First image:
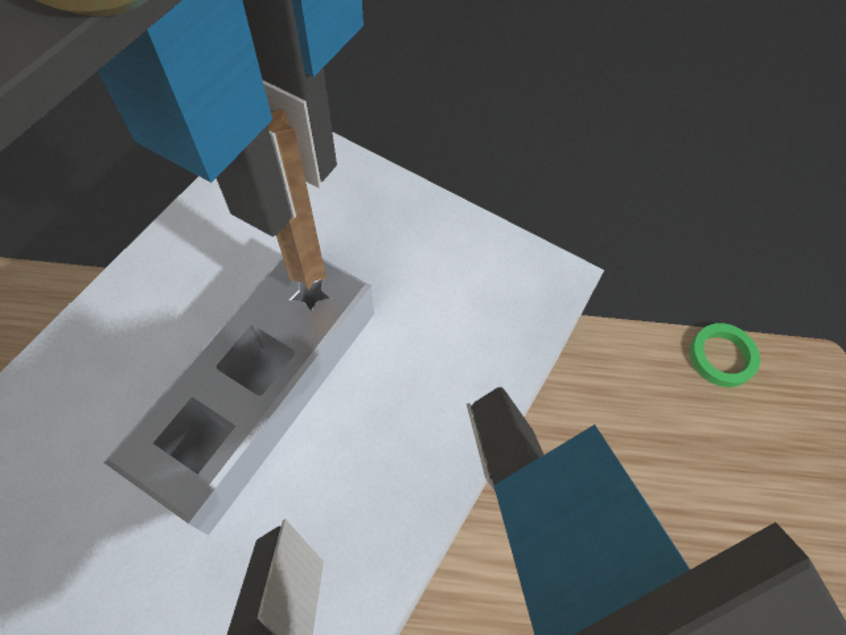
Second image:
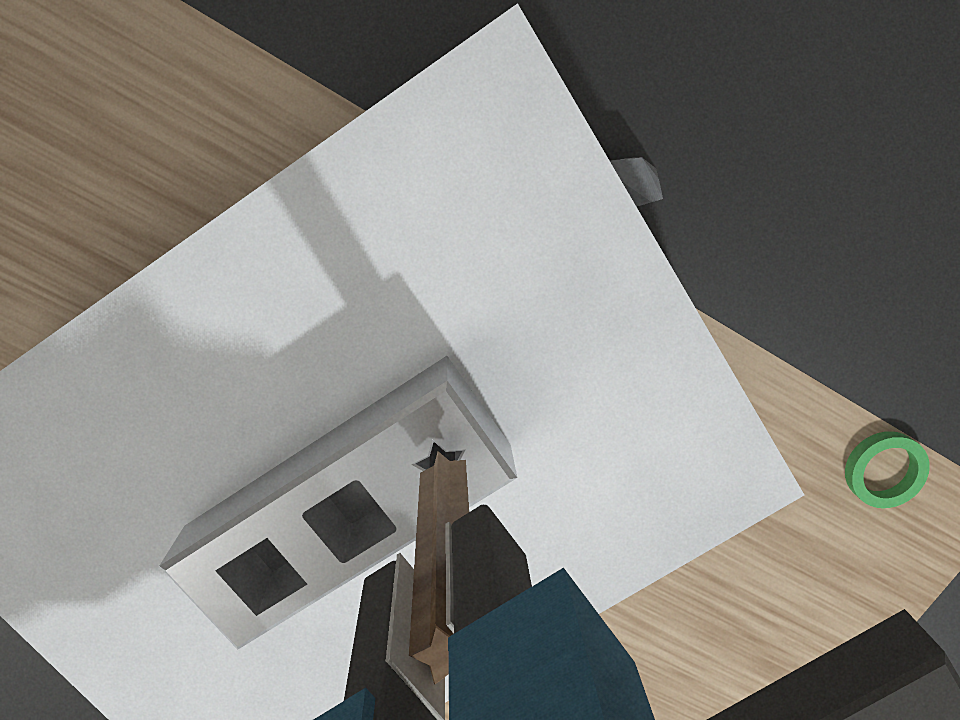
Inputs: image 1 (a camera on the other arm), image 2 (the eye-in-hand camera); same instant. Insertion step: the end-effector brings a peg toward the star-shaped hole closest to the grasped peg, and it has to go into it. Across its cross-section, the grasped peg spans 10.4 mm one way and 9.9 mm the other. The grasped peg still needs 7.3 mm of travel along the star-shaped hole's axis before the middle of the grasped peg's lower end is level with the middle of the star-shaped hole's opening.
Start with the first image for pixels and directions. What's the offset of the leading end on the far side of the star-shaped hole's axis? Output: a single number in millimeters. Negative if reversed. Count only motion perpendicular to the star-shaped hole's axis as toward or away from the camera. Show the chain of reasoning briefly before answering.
The first image: leading end at x=308, y=274, star-shaped hole at x=310, y=292
The second image: leading end at x=445, y=472, star-shaped hole at x=440, y=465
Let g be the gap along the axis, d the offset away from the first image's camera, and s the offset to the right in the first image
s ≈ 0.7 mm
In the first image it looks 5.2 mm out along the axis: 0.51 g + 0.86 d = 5.2
In the second image it looks 1.6 mm out along the axis: 0.43 g - 0.9 d + 0.1 s = 1.6
Solving: g = 7.2 mm, d = 1.8 mm
Final answer: 1.8
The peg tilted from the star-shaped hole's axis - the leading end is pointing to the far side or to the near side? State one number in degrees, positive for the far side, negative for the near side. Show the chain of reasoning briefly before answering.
If it were straight, the peg would be seen about 32° from end-on
It's seen about 32° from end-on
Its rear end leans 32 - 32 = 0°
Final answer: 0
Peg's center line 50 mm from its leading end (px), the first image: x=277, y=156
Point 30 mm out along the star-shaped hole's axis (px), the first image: x=295, y=235
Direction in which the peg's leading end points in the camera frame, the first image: [-0.02, 0.46, 0.89]
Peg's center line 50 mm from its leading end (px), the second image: x=446, y=613
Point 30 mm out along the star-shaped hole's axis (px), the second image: x=440, y=533
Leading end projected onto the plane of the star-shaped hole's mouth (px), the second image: x=445, y=458
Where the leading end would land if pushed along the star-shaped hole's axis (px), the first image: x=311, y=287
